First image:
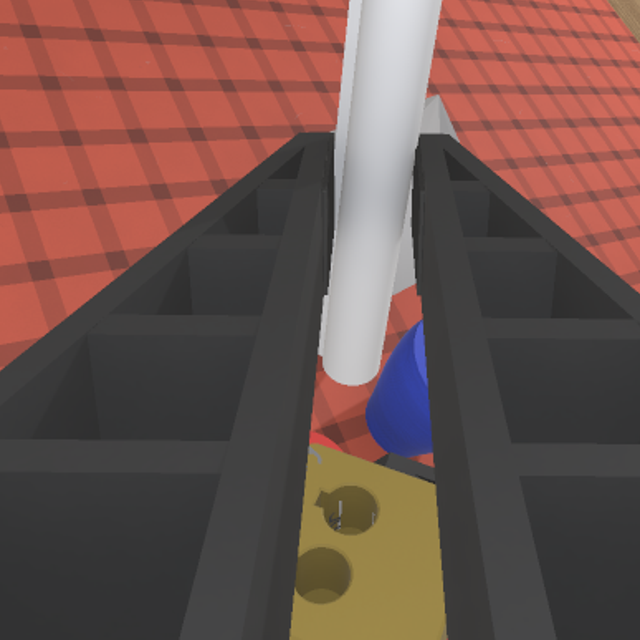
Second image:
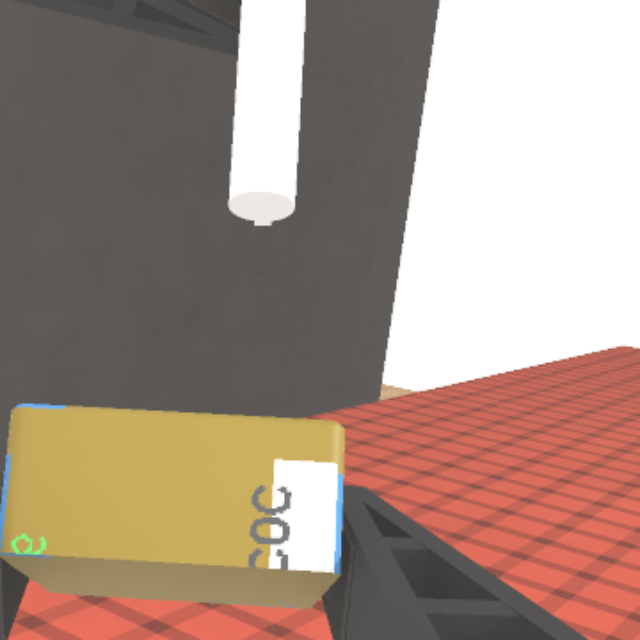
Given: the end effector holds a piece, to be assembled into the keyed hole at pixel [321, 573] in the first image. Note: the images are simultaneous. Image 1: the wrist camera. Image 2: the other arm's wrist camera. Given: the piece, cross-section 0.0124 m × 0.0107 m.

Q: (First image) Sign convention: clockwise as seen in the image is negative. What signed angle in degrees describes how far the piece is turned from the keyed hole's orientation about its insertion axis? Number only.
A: -4
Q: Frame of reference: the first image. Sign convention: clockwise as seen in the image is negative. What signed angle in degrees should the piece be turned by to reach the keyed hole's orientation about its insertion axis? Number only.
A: 4
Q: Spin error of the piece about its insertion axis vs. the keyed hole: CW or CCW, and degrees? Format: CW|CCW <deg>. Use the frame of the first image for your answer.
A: CW 4
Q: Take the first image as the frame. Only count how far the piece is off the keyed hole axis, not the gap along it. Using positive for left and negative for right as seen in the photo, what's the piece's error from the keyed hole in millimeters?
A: -5 mm
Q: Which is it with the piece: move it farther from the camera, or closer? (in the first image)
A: Move it closer to the camera, 16 mm.
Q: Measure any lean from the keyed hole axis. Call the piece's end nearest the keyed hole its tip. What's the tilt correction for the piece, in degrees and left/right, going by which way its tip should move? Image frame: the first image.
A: 4° right
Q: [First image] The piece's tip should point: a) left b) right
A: b
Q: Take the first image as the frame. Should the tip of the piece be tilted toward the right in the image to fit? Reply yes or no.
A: yes
